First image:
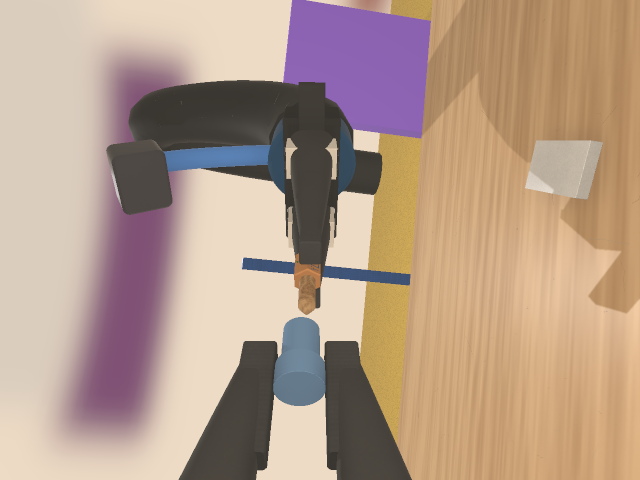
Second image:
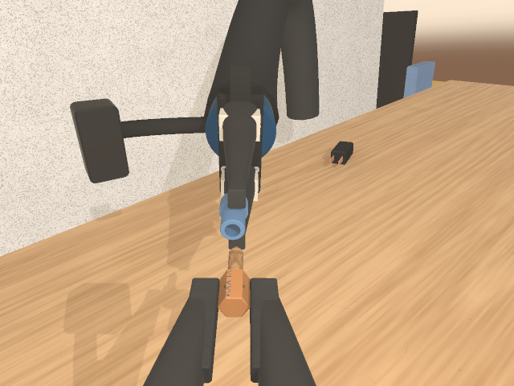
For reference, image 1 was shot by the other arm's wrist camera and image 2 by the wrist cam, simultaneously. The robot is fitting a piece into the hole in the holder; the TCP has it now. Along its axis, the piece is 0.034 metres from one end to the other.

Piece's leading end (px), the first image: (306, 313)
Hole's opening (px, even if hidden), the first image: (301, 329)
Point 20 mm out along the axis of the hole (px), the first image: (302, 292)
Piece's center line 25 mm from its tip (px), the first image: (307, 272)
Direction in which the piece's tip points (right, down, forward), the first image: [0.01, 0.52, -0.86]
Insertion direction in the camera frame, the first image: [0.01, 0.52, -0.86]
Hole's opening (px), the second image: (232, 230)
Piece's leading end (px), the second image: (236, 247)
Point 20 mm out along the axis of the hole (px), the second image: (230, 259)
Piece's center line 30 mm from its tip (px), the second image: (234, 299)
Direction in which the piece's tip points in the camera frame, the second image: [-0.03, -0.51, 0.86]
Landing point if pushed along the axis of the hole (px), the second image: (237, 233)
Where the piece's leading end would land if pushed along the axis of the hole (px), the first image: (306, 334)
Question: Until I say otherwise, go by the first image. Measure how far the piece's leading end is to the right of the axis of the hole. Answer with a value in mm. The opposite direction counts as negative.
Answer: 2
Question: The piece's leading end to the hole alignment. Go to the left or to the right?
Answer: Left
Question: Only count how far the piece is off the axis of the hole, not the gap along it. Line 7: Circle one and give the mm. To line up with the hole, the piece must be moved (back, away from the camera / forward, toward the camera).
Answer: Forward, toward the camera, 2 mm
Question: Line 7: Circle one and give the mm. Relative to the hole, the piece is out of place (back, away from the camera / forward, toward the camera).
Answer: Back, away from the camera, 2 mm
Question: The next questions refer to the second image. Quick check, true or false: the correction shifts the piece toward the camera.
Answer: True
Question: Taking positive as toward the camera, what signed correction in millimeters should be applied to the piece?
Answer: +1 mm
